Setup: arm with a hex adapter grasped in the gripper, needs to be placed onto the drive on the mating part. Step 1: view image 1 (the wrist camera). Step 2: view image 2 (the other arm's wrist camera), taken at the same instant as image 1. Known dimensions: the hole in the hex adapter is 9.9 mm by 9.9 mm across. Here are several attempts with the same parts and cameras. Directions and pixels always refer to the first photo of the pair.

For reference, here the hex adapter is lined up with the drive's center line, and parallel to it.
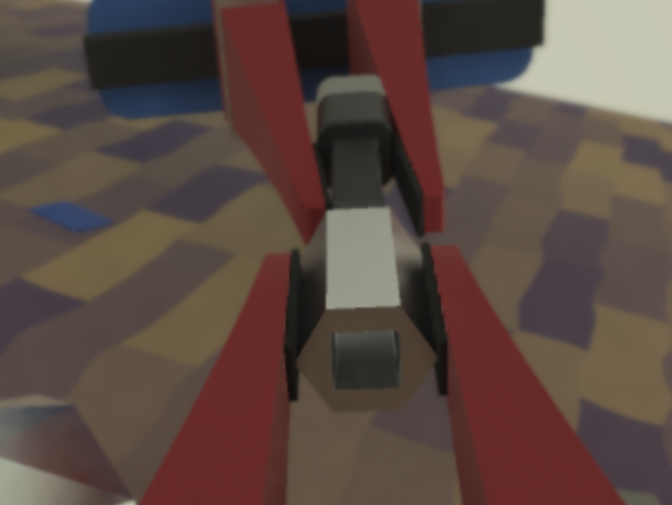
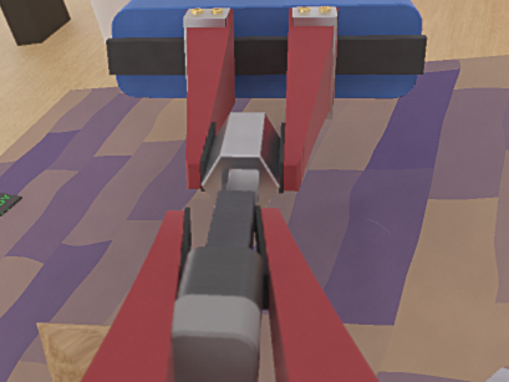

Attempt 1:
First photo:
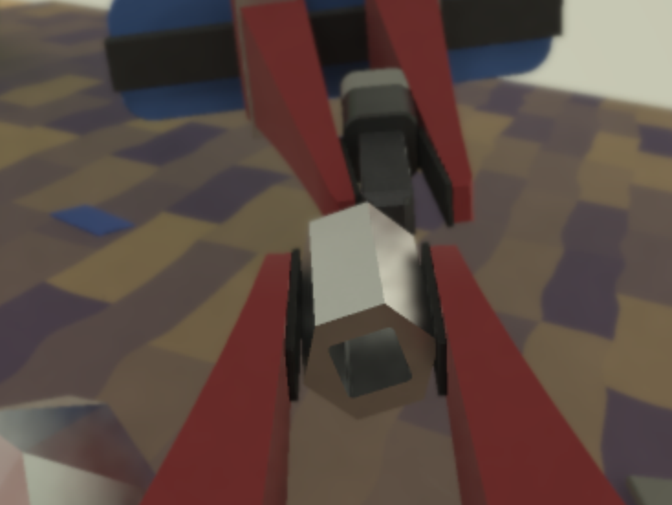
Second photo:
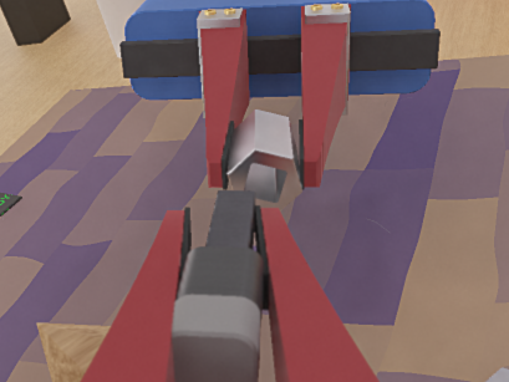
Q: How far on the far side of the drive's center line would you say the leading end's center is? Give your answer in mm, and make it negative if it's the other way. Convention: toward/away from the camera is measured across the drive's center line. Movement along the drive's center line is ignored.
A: 0

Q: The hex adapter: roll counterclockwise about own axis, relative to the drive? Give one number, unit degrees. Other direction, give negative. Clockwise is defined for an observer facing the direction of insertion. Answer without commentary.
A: 14.9

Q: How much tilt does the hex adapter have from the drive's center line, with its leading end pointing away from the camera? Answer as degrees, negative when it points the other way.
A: -1.2
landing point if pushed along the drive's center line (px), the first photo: [354, 222]
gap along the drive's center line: 12 mm
